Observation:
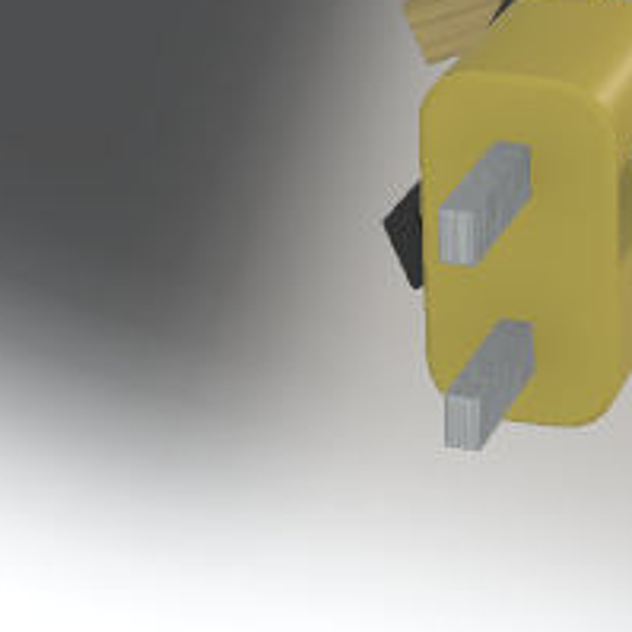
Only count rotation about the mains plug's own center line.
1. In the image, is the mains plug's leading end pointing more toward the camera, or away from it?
Toward
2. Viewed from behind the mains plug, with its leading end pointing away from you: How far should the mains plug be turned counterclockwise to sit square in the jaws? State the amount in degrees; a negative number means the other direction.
-23
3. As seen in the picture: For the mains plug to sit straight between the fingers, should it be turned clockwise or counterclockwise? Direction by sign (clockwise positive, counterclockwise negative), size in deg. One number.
-23
